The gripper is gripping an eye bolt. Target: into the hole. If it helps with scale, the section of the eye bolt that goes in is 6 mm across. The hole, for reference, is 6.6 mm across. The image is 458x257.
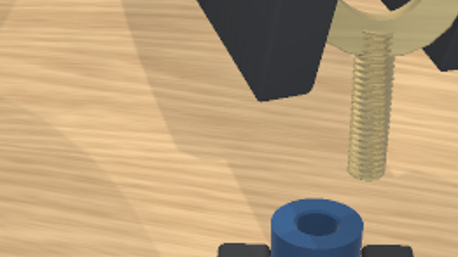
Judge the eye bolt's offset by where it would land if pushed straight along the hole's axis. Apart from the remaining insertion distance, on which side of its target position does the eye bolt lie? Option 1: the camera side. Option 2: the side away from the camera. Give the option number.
2
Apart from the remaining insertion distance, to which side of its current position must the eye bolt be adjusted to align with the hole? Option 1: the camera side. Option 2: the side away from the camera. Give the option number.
1
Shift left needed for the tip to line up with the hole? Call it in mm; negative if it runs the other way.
6.9
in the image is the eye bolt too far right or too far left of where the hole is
too far right
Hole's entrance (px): x=317, y=222
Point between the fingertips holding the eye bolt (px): x=402, y=22
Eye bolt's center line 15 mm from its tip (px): x=373, y=79
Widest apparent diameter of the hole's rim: 42 px
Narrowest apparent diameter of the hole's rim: 23 px
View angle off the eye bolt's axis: 62°
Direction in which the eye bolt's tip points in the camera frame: [0.03, 0.81, 0.58]
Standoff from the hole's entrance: 7.8 mm
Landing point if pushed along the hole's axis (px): x=362, y=215
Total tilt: 0°
